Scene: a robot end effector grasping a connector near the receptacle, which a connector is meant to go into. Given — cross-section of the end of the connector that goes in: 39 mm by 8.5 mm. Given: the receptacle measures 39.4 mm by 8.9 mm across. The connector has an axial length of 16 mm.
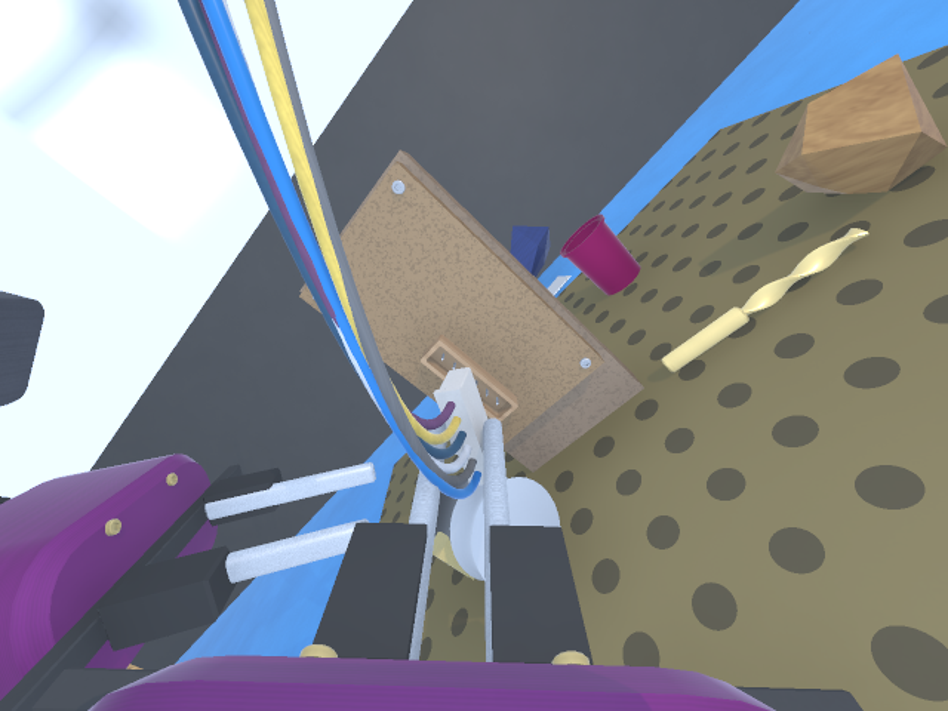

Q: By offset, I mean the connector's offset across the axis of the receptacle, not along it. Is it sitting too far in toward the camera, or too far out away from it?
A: Too far out away from it
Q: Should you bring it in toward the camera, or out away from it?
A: In toward the camera
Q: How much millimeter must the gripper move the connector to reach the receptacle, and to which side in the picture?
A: 3 mm to the left
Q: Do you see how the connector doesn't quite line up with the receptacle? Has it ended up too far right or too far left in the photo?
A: It's ended up too far right.
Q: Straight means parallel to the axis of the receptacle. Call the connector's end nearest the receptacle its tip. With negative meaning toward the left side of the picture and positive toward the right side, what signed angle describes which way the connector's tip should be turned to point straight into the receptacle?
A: -10°
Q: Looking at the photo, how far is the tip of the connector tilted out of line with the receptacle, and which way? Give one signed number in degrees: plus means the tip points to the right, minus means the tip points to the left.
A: 10°
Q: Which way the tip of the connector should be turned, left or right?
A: It should be turned to the left.
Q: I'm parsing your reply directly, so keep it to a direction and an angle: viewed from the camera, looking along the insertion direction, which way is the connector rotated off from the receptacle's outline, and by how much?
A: clockwise 31°
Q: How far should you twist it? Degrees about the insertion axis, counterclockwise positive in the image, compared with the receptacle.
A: +31
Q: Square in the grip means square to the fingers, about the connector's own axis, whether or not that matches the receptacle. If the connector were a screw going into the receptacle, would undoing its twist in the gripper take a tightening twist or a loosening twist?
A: It would take a tightening twist of 18 degrees.
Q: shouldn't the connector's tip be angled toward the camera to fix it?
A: no
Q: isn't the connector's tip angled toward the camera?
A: yes
